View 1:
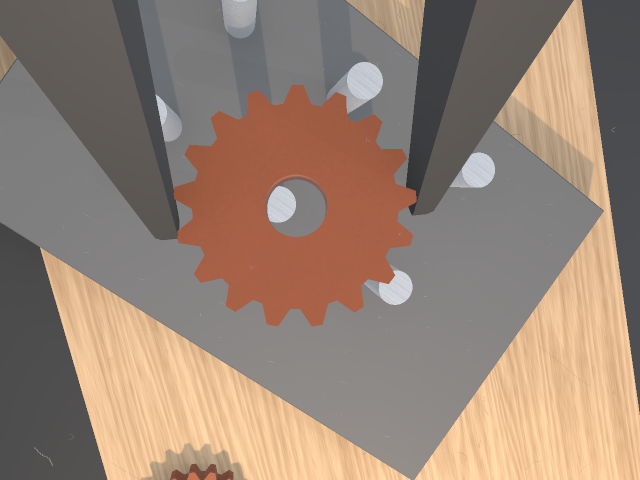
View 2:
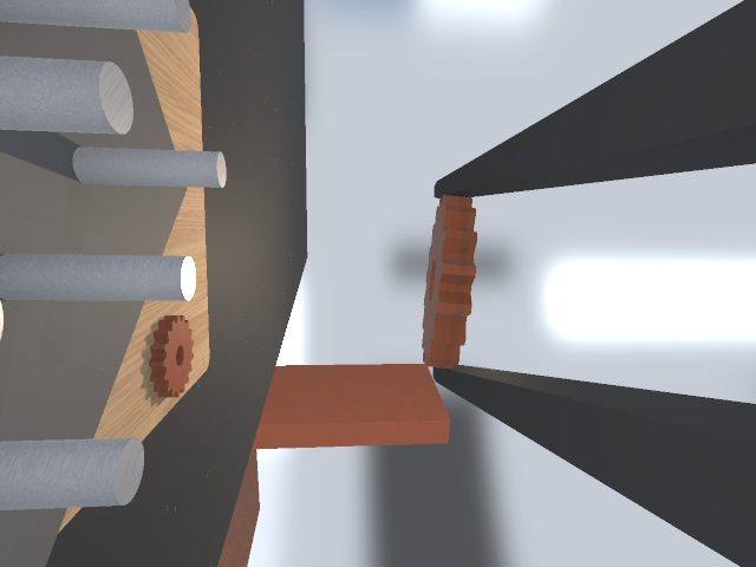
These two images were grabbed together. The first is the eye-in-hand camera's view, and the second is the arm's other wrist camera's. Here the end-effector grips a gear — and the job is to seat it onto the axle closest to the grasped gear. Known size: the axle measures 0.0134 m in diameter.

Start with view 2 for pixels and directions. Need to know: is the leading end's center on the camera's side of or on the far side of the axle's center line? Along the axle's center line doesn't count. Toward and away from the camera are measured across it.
camera's side

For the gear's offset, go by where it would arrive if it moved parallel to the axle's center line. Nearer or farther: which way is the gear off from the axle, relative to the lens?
Nearer

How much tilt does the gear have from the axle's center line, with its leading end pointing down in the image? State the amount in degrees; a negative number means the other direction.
-5

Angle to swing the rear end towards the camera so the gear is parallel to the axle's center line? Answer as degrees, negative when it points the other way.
-8

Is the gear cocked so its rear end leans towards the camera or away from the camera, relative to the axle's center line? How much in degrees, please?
8° towards

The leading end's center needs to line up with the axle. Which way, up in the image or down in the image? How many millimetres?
0 mm

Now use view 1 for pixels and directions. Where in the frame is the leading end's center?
[296, 208]

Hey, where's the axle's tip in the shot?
[277, 204]

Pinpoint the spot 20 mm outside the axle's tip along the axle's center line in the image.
[281, 206]

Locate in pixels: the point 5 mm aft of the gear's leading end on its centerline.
[296, 207]

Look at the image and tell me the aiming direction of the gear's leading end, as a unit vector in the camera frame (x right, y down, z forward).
[-0.05, 0.02, 1.00]

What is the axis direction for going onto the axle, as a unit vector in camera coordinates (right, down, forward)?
[-0.15, -0.11, 0.98]

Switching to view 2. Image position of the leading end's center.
[432, 280]

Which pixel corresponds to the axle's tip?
[188, 278]

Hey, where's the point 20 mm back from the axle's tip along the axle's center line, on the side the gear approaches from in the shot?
[256, 278]

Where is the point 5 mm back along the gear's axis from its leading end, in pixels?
[448, 282]

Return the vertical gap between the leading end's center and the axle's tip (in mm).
74

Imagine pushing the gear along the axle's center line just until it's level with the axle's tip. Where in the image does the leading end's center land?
[186, 278]

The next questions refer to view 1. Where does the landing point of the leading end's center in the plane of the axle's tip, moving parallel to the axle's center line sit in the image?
[276, 198]

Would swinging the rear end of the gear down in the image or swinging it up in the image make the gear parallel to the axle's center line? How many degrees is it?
7° down

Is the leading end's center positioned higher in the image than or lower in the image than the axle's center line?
higher

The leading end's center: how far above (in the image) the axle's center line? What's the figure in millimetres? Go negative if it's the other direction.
2
